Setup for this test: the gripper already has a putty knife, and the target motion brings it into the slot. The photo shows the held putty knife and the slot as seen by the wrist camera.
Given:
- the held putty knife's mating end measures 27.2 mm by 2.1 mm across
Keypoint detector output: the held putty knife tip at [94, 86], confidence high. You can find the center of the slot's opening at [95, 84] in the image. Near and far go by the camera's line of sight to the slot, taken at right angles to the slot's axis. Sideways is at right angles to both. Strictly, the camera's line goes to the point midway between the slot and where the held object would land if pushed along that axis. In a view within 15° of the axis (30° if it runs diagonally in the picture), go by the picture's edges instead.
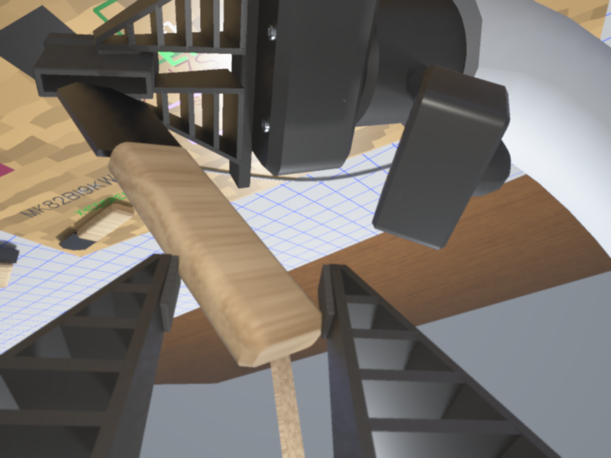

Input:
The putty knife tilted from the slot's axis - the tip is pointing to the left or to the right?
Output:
Left
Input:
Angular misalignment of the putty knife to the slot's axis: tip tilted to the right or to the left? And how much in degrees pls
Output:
27° left
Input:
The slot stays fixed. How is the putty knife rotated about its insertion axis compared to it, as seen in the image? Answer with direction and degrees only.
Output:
clockwise 22 degrees
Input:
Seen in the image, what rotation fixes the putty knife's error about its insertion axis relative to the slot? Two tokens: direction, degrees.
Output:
anticlockwise 22
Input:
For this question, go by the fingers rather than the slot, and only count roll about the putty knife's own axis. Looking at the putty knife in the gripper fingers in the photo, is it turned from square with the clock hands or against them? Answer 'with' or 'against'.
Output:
with
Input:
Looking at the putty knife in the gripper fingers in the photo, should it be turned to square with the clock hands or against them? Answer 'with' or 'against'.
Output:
against
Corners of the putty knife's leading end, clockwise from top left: [77, 82], [111, 88], [110, 91], [76, 85]
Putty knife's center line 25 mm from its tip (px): [127, 130]
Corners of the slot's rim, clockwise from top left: [39, 74], [145, 77], [147, 94], [43, 91]
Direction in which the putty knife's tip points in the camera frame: [-0.59, -0.65, 0.48]
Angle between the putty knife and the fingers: 36°
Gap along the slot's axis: 2.6 mm
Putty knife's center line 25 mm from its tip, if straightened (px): [83, 120]
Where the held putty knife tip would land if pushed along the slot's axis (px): [95, 83]
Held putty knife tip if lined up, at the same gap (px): [94, 87]
